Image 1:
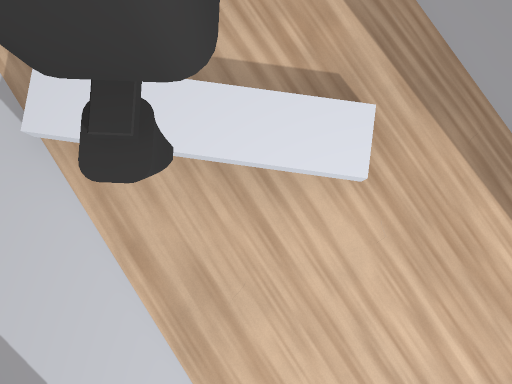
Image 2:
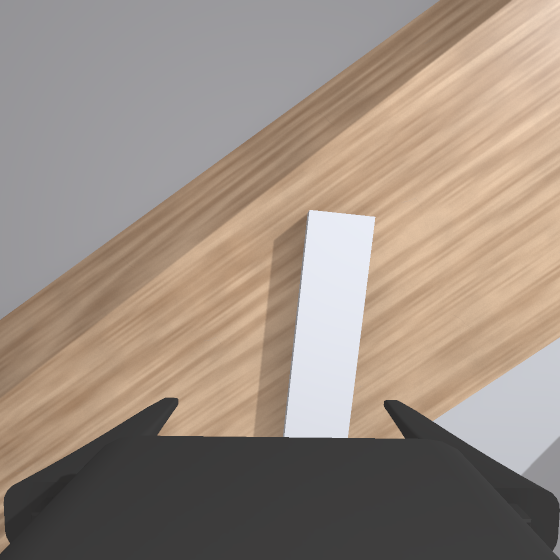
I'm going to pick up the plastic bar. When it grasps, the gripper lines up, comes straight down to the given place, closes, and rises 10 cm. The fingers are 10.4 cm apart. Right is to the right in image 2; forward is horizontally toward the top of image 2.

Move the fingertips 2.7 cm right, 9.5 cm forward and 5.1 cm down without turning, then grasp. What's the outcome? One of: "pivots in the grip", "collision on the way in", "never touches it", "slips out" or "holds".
holds

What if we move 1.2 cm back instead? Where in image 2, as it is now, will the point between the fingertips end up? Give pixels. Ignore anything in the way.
[280, 424]

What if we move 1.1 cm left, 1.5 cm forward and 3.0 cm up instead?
[254, 401]

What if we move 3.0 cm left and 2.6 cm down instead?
[230, 382]
